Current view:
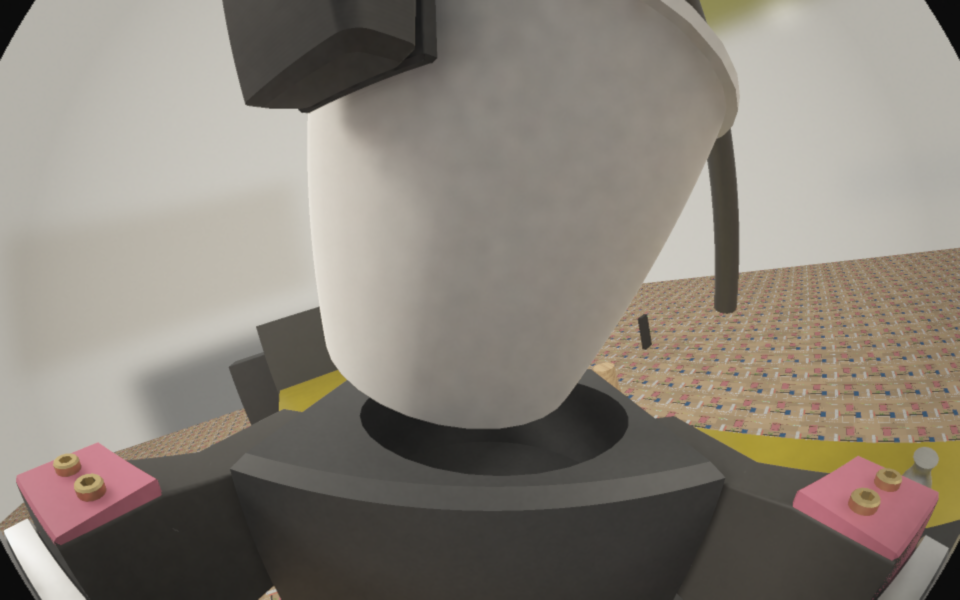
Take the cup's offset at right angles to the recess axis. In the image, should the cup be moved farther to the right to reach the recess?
Yes
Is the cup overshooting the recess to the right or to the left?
left
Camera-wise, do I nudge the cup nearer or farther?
nearer
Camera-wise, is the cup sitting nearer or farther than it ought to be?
farther
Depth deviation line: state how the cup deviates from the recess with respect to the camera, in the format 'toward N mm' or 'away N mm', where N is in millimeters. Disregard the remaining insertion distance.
away 2.2 mm
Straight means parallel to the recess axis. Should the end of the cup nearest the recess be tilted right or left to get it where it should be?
right
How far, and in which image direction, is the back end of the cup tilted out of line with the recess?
12° to the right
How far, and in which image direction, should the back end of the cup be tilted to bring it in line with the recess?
12° to the left
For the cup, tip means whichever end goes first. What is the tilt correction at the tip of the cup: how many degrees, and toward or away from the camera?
17° toward the camera
